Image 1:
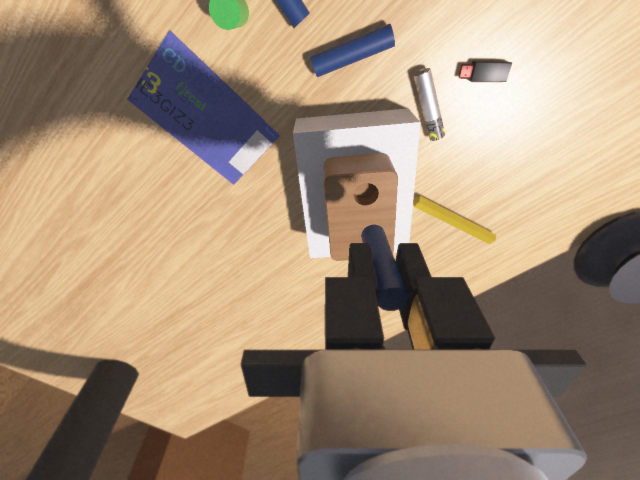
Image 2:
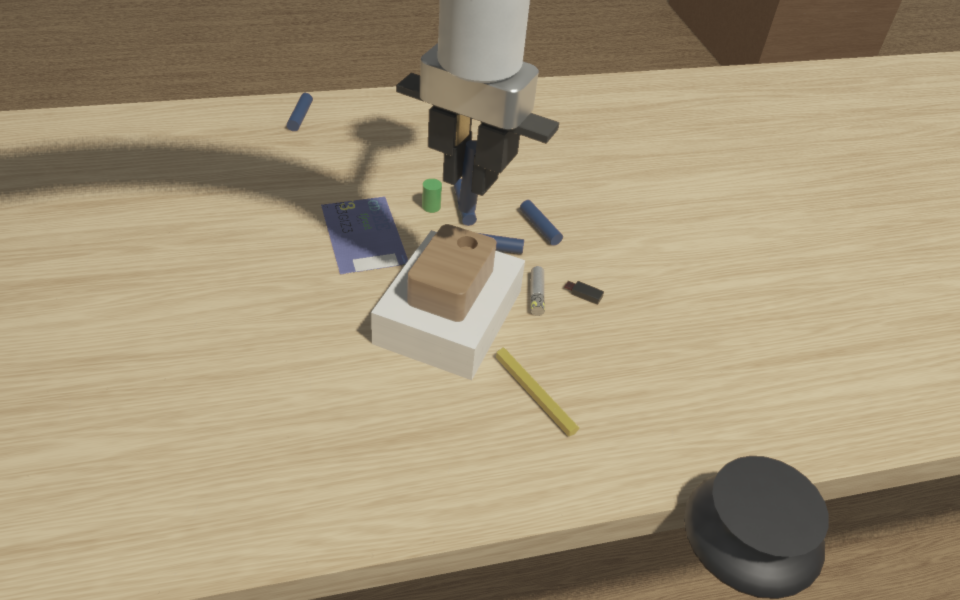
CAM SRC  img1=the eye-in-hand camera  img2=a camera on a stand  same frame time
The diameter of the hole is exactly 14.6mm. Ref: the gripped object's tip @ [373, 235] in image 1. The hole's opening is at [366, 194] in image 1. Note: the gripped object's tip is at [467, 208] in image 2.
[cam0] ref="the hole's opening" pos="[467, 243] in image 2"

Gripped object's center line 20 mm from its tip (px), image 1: [379, 257]
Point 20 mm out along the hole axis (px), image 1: [370, 212]
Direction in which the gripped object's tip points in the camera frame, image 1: [-0.02, -0.53, 0.85]
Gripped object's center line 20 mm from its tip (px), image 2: [470, 182]
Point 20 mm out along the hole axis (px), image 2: [469, 220]
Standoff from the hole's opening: 34 mm
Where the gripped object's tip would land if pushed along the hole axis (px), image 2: [464, 247]
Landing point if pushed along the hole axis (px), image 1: [365, 202]
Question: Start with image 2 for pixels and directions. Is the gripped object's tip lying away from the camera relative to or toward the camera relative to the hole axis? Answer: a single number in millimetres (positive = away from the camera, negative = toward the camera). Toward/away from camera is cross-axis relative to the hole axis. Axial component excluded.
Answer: -4
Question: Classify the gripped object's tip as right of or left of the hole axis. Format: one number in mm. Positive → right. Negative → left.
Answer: -2
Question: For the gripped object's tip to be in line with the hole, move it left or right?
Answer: Right
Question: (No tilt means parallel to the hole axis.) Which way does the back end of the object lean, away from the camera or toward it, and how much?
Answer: Away from the camera, 3 degrees.
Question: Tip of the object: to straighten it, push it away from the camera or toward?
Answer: Away
